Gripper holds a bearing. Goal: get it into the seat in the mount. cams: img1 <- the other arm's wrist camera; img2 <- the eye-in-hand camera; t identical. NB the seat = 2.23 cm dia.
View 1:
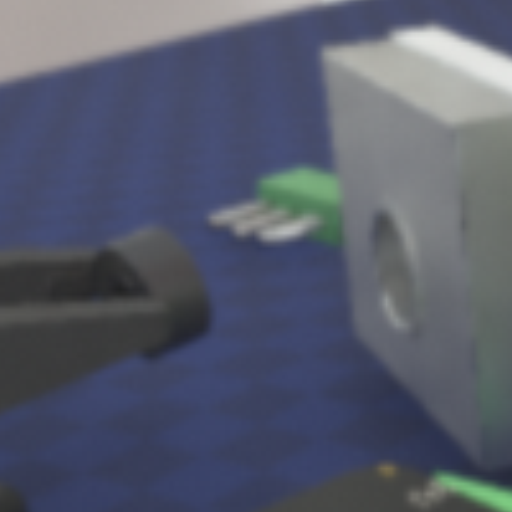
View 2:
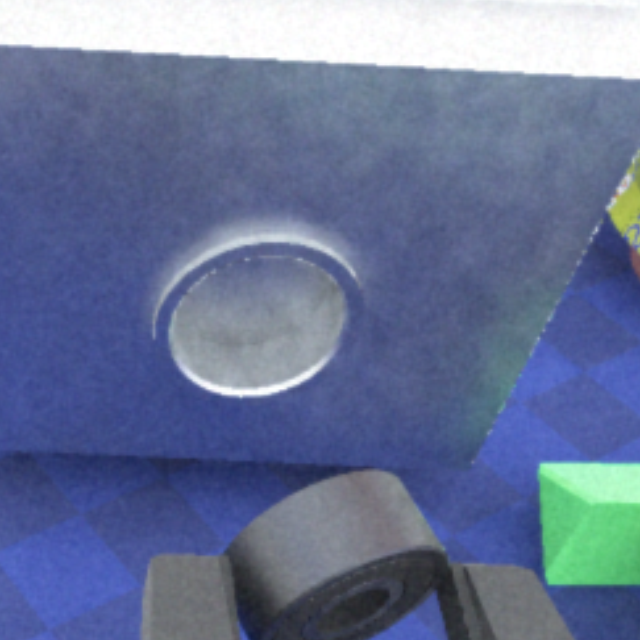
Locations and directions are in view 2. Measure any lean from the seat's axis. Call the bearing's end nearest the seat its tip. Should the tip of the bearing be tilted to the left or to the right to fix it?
The tip should be tilted to the right.

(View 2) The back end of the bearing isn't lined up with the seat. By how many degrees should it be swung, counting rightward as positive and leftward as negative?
-18°

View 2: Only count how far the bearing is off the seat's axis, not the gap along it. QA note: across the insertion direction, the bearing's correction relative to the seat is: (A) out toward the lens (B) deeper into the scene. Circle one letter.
B

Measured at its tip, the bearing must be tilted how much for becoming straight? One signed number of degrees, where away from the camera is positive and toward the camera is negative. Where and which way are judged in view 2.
+13°

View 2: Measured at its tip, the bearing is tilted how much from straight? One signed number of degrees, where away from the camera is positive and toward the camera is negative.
-13°

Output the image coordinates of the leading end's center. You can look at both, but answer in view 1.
(175, 283)

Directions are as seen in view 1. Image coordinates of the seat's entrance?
(392, 269)

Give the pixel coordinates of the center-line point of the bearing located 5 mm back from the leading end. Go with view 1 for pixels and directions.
(150, 294)

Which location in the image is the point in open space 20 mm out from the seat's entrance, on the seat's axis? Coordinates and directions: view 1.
(288, 290)

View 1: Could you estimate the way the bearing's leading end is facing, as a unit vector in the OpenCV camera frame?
[0.67, -0.39, 0.64]

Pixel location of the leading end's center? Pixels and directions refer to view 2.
(309, 536)

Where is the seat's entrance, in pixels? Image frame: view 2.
(257, 329)

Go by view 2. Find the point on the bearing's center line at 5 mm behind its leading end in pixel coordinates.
(331, 573)

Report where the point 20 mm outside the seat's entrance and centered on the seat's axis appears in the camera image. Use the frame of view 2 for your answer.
(275, 438)

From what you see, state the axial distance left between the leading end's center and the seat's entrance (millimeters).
39.9

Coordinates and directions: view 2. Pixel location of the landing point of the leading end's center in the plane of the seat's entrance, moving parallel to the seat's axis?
(266, 296)

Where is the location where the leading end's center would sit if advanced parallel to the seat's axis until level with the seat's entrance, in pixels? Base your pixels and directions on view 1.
(389, 243)

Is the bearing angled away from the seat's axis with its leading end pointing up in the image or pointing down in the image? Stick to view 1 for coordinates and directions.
Up

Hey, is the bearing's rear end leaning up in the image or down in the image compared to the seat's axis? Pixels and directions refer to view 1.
Down

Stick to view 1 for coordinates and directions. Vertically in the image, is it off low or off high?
High

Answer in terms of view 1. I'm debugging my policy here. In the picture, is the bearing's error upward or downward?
Upward
